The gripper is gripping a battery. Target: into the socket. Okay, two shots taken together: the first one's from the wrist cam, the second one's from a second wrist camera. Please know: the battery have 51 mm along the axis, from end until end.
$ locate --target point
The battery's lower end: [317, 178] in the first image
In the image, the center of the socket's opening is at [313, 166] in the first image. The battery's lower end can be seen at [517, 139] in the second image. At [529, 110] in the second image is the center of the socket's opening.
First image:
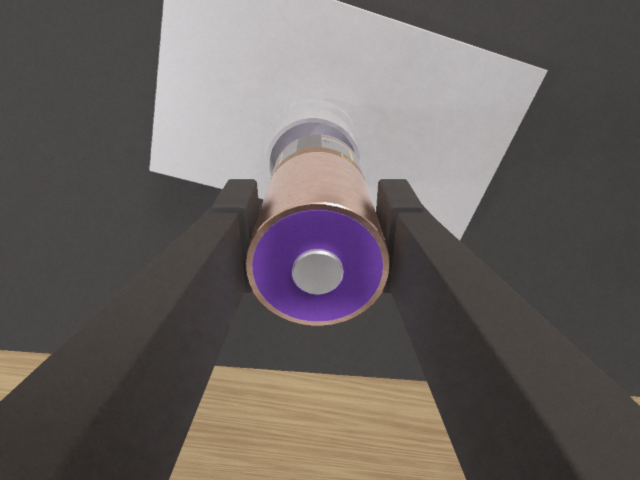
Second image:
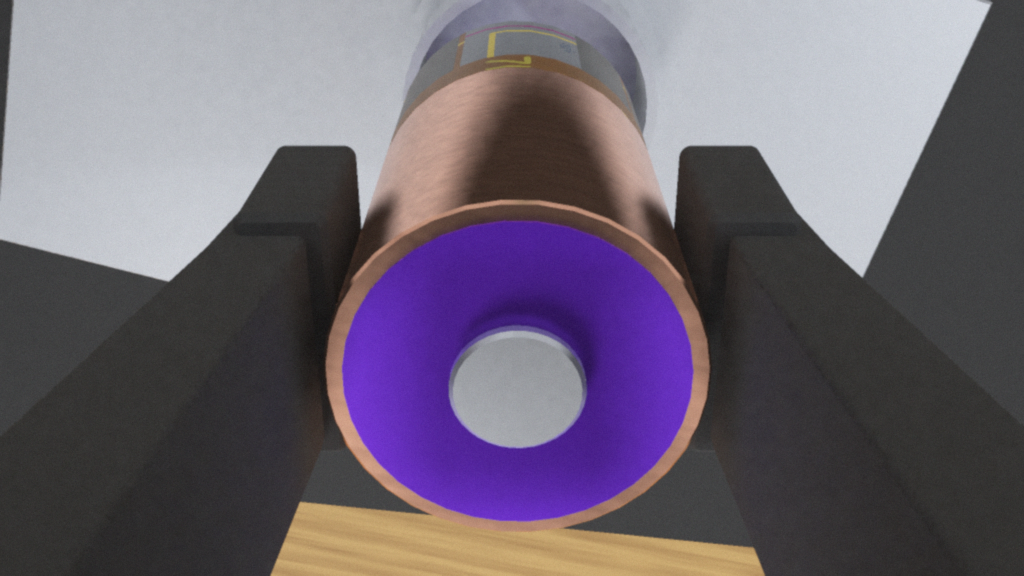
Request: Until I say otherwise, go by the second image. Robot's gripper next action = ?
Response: Move the battery 1.3 mm right. Then slide it straight in.
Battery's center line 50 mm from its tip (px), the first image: [317, 270]
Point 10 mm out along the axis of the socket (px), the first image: [313, 177]
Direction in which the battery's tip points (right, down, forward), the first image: [0.00, -0.45, 0.89]
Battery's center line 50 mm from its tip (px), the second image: [517, 383]
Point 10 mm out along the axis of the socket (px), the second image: [529, 135]
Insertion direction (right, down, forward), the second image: [0.01, -0.44, 0.90]
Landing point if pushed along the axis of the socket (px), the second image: [518, 111]
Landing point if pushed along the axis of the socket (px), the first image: [317, 166]
